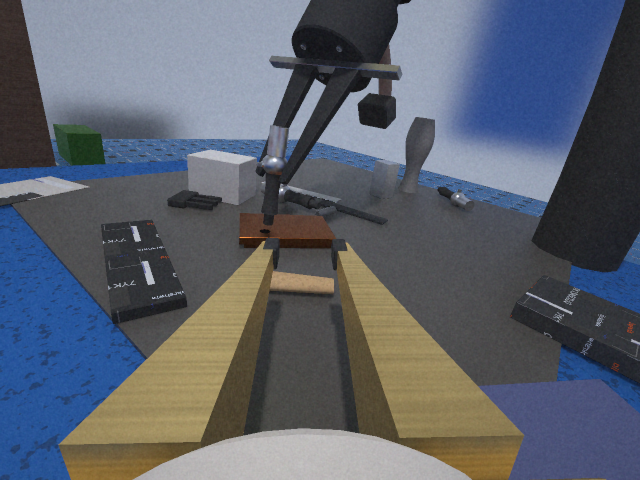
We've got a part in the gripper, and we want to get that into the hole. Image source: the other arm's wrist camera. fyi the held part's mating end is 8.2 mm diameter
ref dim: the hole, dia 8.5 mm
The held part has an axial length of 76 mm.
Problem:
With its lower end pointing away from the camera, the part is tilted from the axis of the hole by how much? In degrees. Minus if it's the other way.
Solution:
-3

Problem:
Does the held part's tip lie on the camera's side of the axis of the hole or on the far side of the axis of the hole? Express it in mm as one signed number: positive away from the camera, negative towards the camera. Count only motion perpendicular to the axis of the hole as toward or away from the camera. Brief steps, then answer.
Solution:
Lower end at (268, 223), hole at (265, 231)
Gap along the axis ≈ 4.3 mm
Pushed straight in, it lands at (267, 228)
Its miss has a component of 2.7 px away from the camera
Scale that way ≈ 0.49 px/mm
Offset = 2.7 / 0.49 = 5.5 mm
So: 5.5

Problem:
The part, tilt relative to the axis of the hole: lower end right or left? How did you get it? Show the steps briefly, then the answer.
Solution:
Lower end at (268, 223)
50 mm back along its center line: (275, 162)
If it were straight, that would be at (271, 162)
The difference has a component of 3.8 px right
At about 1.34 px/mm, that's 3.8 / 1.34 = 2.8 mm
Its top leans asin(2.8 / 50) = 3° that way, so its lower end points left
So: Left
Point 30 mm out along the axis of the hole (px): (267, 195)
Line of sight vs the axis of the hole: 66 degrees
